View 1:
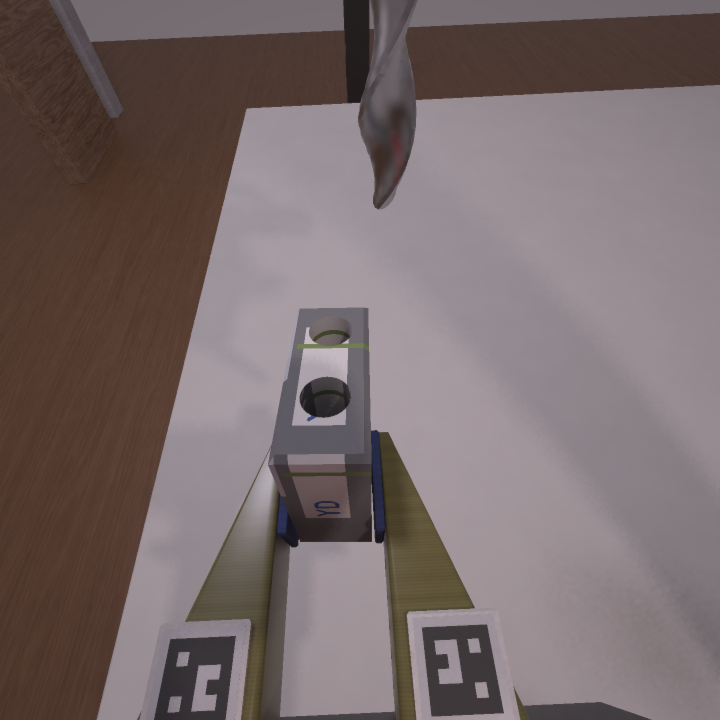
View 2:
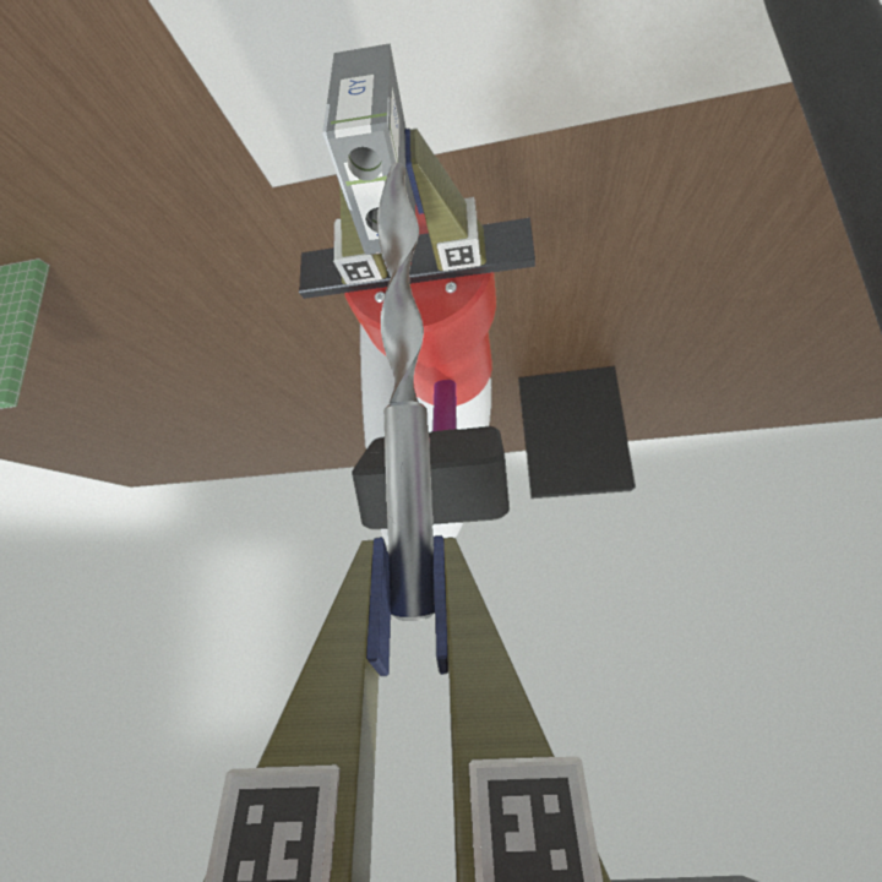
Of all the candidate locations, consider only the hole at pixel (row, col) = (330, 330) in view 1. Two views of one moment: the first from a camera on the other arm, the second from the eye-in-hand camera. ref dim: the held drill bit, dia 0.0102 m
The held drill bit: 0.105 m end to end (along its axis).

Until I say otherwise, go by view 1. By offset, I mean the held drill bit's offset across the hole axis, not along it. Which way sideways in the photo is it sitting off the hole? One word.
right

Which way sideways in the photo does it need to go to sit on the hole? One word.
left

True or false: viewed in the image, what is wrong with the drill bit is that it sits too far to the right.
True

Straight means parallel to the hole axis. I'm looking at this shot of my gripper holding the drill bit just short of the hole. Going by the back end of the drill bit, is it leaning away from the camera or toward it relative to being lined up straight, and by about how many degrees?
Toward the camera, 18.4°

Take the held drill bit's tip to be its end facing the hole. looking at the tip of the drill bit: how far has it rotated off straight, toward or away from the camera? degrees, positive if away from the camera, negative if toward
+18.4°

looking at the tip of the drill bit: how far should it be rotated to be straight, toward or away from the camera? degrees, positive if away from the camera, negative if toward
-18.4°

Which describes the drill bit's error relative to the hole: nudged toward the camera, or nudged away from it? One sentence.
It's nudged away from the camera.

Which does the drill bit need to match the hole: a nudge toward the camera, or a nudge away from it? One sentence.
It needs a nudge toward the camera.

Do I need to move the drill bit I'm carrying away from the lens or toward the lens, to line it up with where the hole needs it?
I need to move it toward the lens.
